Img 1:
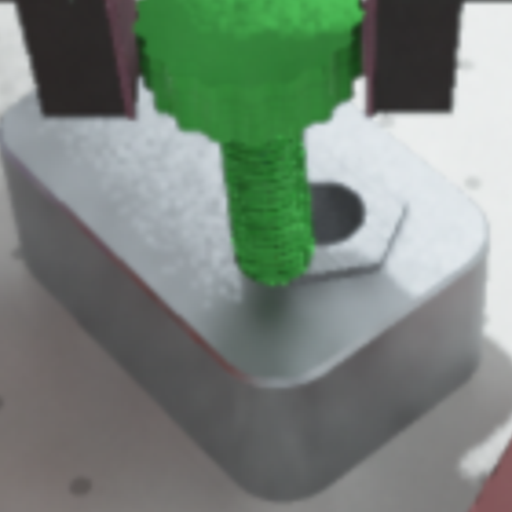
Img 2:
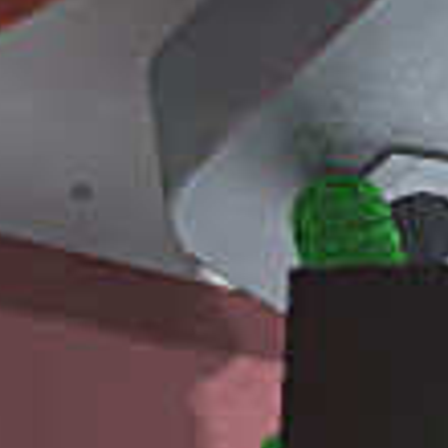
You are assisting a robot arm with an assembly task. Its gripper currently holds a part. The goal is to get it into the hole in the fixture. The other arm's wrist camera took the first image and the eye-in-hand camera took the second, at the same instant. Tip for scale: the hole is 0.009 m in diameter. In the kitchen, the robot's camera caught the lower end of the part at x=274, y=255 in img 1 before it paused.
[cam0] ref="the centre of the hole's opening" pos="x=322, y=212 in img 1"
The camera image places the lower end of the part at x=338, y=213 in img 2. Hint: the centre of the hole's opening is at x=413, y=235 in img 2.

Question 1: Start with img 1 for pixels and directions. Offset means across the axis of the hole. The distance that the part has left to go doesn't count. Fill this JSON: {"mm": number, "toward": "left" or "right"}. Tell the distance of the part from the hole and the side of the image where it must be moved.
{"mm": 4.9, "toward": "right"}

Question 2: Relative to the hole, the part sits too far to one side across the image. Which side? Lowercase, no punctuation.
left

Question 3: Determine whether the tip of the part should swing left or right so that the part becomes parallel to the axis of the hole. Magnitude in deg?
1° left

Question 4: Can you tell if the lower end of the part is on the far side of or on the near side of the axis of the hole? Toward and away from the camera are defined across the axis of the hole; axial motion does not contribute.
Near side

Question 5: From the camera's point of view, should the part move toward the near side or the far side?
Toward the far side.

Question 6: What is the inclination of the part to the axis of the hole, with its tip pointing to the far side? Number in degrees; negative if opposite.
0

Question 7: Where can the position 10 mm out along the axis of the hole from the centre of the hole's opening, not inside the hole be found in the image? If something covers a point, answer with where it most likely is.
x=319, y=143

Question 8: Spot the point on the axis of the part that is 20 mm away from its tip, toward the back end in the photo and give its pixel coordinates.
x=259, y=110

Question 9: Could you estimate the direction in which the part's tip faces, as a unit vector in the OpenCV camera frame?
[-0.04, 0.72, 0.70]

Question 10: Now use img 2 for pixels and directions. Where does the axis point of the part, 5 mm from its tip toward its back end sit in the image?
x=349, y=252

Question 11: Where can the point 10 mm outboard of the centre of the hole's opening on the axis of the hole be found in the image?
x=443, y=316

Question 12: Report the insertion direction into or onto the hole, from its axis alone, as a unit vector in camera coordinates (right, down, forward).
[-0.19, -0.67, 0.71]

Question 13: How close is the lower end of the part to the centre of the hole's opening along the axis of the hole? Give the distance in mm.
1.1 mm

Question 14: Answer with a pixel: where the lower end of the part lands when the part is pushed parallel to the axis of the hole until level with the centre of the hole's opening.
x=335, y=204

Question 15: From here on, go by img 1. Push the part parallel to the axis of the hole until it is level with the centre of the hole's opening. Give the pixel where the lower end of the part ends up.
x=274, y=262

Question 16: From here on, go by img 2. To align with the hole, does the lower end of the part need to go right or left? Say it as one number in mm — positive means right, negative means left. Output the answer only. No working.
5.2

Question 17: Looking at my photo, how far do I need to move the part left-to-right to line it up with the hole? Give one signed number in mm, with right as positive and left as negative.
+5.2 mm
